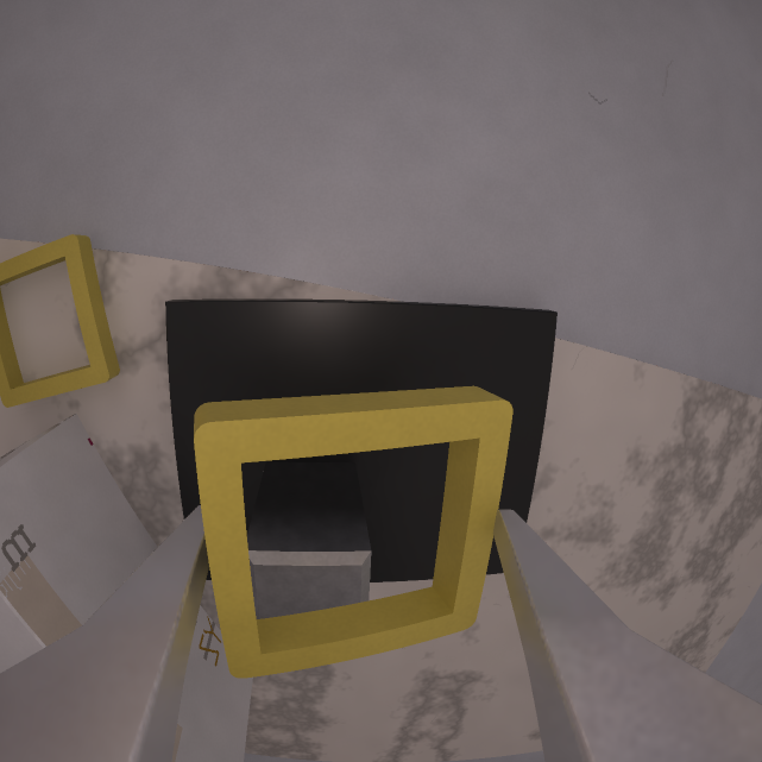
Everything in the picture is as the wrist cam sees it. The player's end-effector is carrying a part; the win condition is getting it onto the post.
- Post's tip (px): (308, 605)
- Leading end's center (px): (348, 527)
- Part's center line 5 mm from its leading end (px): (359, 544)
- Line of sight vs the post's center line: 41°
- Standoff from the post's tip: 0.0127 m
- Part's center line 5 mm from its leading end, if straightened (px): (350, 545)
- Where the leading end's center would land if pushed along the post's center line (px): (344, 489)

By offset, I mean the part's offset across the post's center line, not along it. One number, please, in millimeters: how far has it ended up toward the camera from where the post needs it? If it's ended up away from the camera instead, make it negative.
+27.2 mm

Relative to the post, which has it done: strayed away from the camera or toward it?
toward

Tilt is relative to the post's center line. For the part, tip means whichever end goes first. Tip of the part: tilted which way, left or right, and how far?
14° to the left

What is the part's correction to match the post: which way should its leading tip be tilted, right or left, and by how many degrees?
Right, 14 degrees

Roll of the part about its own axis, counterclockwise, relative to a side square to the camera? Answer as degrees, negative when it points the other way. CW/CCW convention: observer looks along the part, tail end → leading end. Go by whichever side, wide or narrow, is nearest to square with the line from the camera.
-27
